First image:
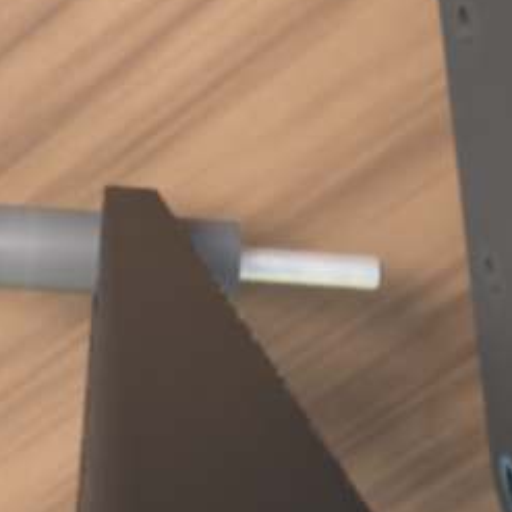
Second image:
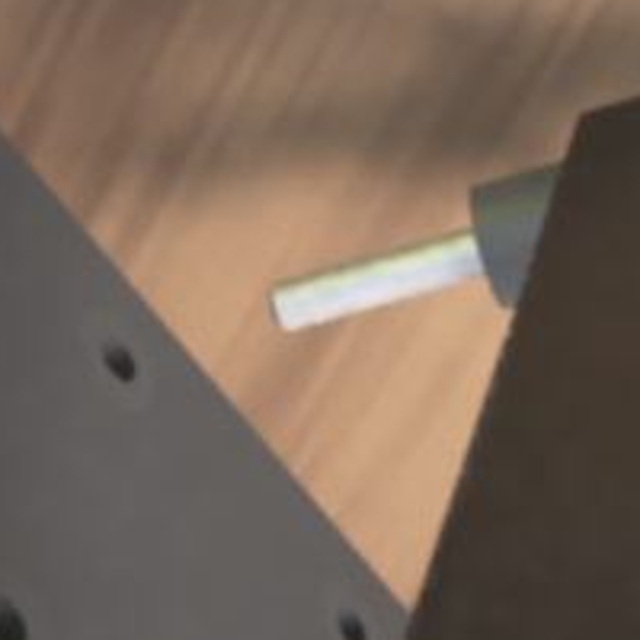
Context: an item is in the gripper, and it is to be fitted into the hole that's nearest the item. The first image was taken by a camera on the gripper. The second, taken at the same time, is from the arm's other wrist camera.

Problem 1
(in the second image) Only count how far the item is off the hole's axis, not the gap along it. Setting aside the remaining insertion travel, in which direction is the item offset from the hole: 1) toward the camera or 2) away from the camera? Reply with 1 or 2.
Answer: 2

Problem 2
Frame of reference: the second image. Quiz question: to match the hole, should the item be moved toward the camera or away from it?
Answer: Toward it

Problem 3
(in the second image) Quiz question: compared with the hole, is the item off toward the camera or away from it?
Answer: Away from it

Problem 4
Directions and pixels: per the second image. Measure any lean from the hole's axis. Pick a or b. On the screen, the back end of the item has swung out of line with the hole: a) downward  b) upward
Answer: a

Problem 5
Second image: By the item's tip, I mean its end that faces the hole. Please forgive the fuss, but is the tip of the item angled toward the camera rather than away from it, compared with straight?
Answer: Yes

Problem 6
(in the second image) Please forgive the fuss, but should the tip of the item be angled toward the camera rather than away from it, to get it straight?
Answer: No

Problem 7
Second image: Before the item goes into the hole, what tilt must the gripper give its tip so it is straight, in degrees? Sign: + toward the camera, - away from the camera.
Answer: -6°

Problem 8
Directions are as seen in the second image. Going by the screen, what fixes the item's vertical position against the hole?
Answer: Bring it higher

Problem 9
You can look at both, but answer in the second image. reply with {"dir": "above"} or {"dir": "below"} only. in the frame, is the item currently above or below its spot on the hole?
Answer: {"dir": "below"}

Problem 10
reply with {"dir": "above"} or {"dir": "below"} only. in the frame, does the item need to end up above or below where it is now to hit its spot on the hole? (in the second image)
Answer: {"dir": "above"}
